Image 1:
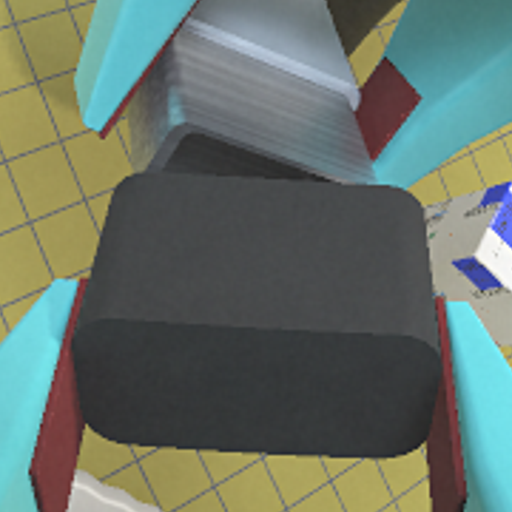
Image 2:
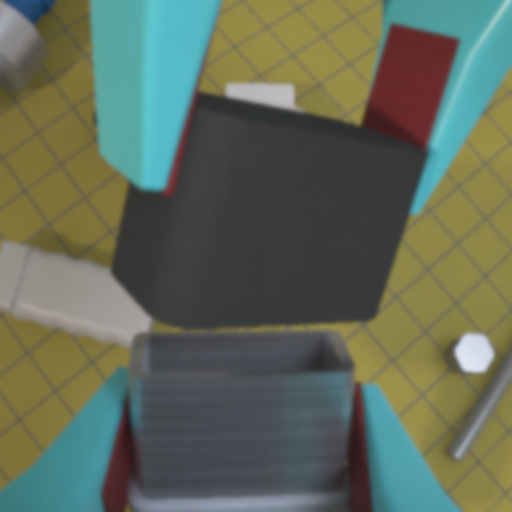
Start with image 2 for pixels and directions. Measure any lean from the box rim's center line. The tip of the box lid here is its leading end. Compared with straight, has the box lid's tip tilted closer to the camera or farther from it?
Closer to the camera.

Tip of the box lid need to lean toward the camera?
No

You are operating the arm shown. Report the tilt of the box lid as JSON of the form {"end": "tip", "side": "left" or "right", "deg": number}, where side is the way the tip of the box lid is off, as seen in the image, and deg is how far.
{"end": "tip", "side": "left", "deg": 13}

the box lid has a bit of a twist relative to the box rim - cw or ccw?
ccw

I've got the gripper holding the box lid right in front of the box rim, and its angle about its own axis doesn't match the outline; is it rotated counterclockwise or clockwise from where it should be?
It's rotated 28° counterclockwise from where it should be.

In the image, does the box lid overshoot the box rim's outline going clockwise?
No.

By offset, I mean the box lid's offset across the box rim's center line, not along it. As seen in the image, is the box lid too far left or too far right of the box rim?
Too far right

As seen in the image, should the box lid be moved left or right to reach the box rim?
Left
